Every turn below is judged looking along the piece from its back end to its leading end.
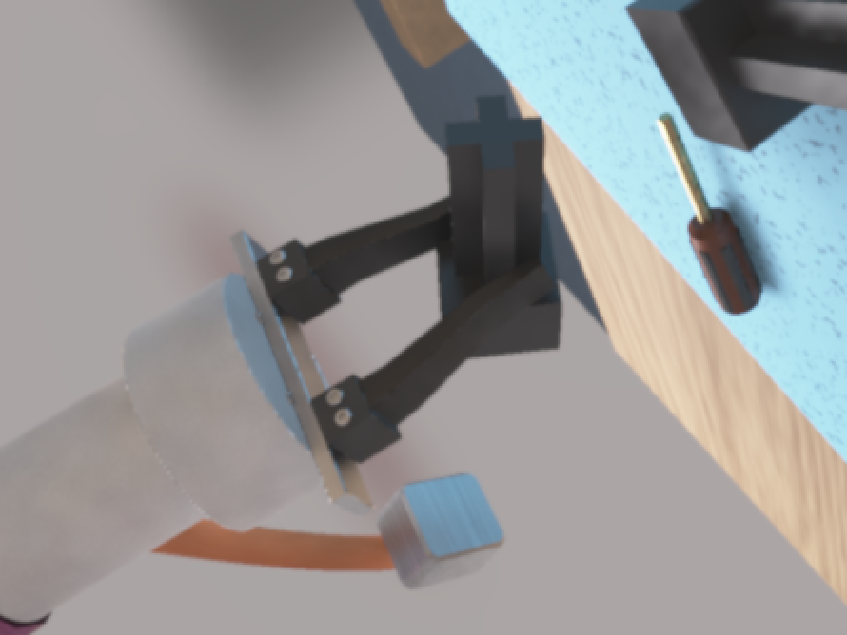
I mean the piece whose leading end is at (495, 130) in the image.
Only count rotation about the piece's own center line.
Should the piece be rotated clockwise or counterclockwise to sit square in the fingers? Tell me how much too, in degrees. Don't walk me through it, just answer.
Clockwise, 19.5°
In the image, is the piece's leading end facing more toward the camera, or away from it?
Toward
